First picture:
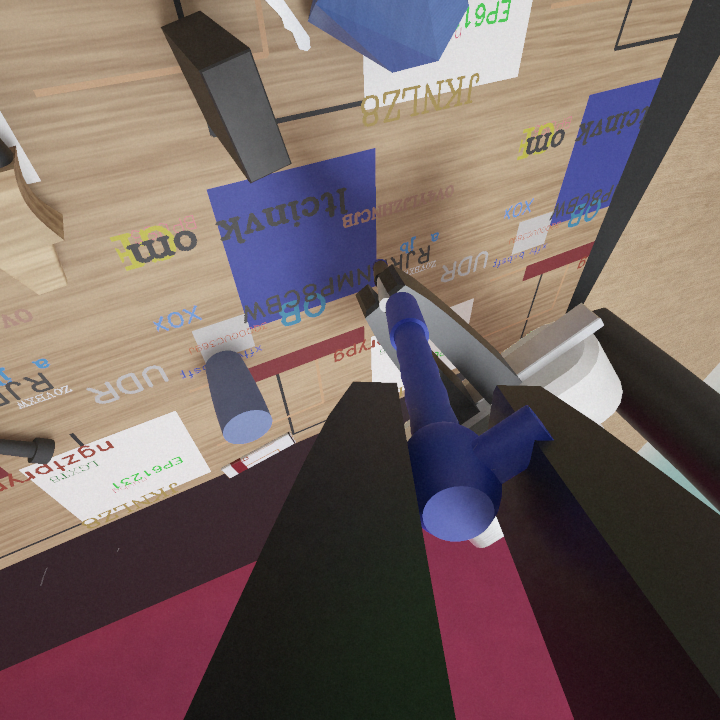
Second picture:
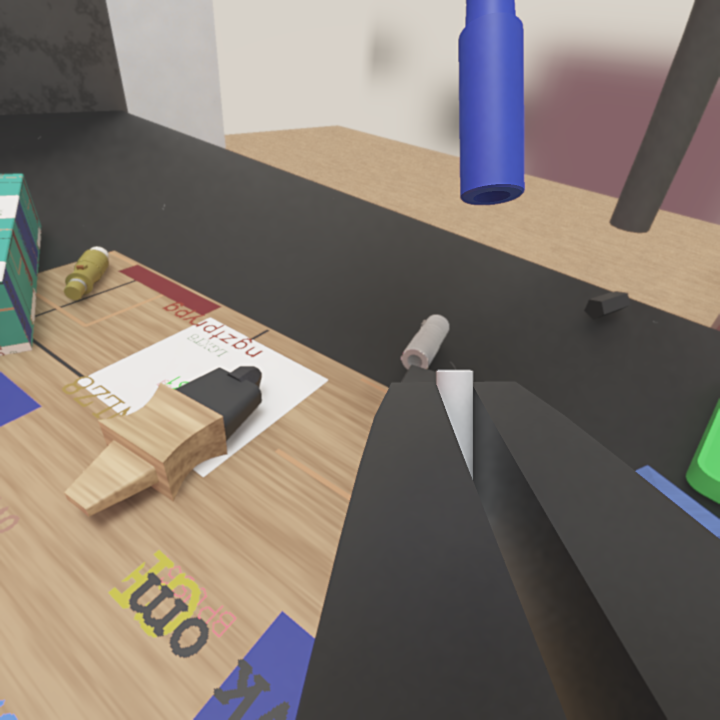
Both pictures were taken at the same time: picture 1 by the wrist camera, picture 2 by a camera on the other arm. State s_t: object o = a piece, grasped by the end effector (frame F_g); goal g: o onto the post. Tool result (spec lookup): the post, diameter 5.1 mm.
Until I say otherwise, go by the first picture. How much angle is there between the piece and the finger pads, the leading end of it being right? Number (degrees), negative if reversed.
0

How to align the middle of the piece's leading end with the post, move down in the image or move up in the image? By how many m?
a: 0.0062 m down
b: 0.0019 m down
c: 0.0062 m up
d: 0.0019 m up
a

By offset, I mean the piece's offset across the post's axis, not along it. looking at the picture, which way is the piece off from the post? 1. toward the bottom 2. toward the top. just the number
2

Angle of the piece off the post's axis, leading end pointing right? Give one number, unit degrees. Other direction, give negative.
0

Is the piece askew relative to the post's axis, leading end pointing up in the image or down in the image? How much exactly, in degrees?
2° up

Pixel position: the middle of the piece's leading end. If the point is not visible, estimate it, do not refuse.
[401, 307]

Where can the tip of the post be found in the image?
[386, 305]

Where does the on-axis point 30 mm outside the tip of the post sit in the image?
[391, 333]

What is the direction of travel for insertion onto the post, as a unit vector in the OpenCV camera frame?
[0.01, -0.37, 0.93]

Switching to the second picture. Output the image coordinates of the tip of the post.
[454, 371]

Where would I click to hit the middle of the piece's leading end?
[491, 196]

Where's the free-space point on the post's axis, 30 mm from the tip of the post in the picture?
[453, 160]

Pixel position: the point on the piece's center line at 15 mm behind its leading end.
[490, 93]

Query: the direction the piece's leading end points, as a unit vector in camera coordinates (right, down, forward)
[0.02, 1.00, 0.04]

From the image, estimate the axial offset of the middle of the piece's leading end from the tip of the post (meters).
0.0257

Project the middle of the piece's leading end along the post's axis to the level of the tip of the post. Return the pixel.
[492, 369]

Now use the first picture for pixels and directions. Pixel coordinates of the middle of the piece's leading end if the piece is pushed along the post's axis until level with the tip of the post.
[395, 287]
